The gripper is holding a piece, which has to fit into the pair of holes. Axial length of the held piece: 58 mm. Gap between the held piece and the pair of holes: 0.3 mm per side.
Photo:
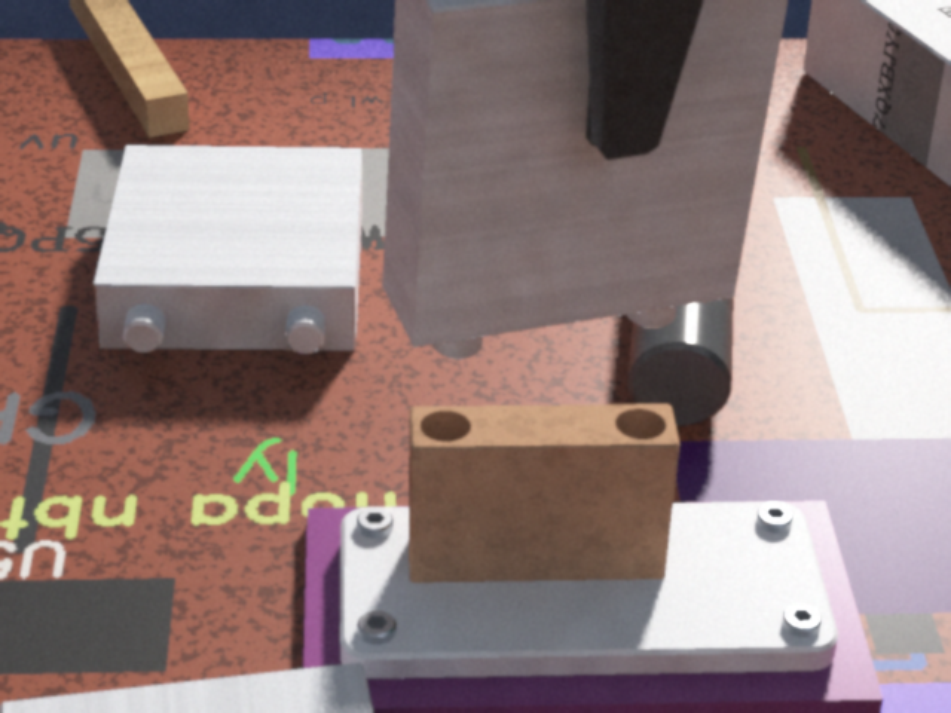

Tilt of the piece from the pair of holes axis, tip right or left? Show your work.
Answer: Tip at (554, 330)
30 mm back along its center line: (575, 153)
If it were straight, that would be at (565, 147)
The difference has a component of 9.7 px right
At about 7.45 px/mm, that's 9.7 / 7.45 = 1.3 mm
Its top leans asin(1.3 / 30) = 2° that way, so its tip points left
So: Left

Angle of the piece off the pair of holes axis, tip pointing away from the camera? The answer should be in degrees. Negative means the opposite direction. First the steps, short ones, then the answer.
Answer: If it were straight, the piece would be seen about 55° from end-on
It's seen about 53° from end-on
Its top leans 55 - 53 = 2° closer to the camera, so its tip points farther from the camera
So: +2

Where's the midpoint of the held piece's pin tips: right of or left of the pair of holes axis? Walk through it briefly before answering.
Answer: Tip at (554, 330), pair of holes at (543, 425)
Gap along the axis ≈ 21.3 mm
Pushed straight in, it lands at (547, 448)
Its miss has a component of 5.8 px right
Scale that way ≈ 6.66 px/mm
Offset = 5.8 / 6.66 = 0.9 mm
So: Right

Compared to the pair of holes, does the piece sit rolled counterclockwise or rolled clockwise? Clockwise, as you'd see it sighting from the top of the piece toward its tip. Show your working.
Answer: Across its tip, its midline runs from (433, 349) to (671, 312)
Matched to the pair of holes, that would run from (427, 327) to (681, 333)
So it's rolled about 16° counterclockwise
So: Counterclockwise

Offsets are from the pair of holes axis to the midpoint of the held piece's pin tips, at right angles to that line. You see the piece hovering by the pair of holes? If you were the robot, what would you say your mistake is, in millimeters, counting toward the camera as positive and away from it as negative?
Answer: +5.6 mm

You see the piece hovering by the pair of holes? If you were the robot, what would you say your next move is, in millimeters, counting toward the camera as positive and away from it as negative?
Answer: -5.6 mm
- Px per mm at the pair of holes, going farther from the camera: 4.0
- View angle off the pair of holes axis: 53°
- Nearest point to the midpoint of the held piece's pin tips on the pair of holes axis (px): (550, 308)
